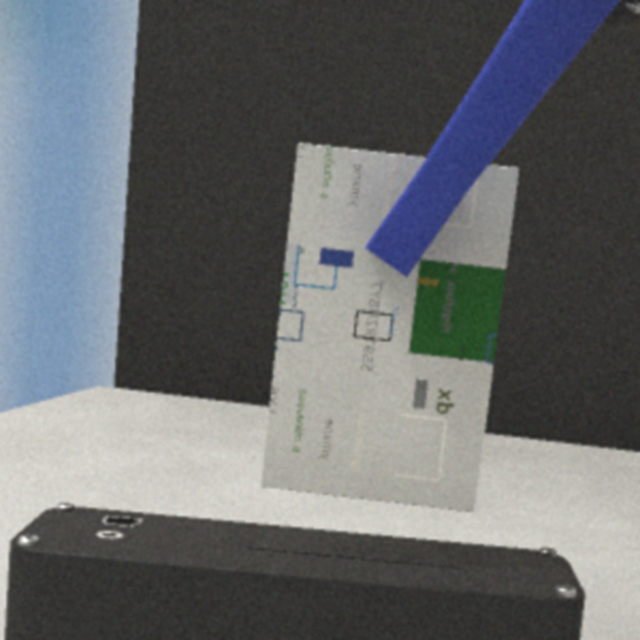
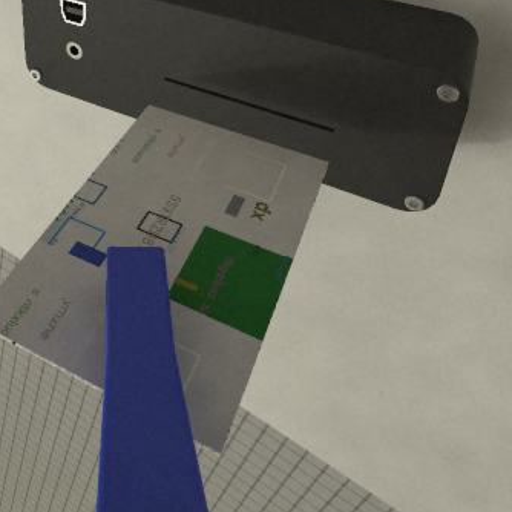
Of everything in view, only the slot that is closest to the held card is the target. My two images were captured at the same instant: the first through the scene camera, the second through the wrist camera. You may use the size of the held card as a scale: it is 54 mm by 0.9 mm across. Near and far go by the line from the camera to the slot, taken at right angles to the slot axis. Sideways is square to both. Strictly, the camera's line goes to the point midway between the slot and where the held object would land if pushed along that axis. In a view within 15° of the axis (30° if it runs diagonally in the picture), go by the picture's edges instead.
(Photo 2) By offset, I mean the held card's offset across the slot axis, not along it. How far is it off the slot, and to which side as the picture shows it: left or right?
2.2 mm to the right
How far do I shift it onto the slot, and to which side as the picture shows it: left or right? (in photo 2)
2.2 mm to the left
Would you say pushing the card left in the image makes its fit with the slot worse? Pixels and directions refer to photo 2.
No
